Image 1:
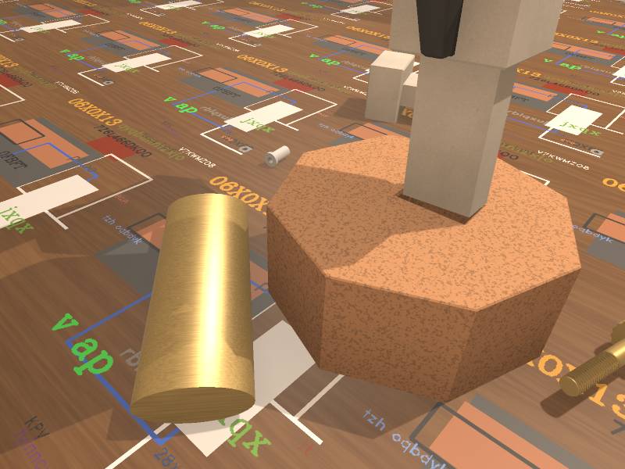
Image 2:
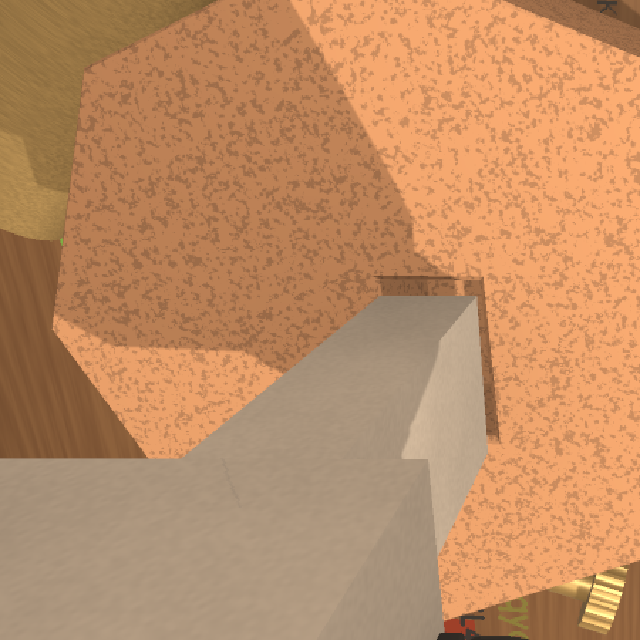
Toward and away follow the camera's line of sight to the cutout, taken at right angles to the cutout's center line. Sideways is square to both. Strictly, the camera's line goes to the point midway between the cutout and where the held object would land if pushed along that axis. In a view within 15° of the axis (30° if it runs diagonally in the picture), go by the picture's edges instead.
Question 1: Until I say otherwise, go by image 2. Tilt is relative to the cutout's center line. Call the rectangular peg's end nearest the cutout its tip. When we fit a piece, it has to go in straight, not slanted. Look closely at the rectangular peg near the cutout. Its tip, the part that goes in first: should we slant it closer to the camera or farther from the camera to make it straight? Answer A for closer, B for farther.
A
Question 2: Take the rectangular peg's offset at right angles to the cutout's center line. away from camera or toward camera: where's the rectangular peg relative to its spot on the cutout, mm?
away from camera, 1.4 mm
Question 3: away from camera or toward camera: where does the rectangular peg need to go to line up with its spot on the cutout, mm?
toward camera, 1.4 mm
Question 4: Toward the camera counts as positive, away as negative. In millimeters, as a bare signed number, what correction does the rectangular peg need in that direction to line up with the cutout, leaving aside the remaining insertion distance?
1.4
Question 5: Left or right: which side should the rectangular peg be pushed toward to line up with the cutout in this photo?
left
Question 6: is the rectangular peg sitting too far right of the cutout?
yes
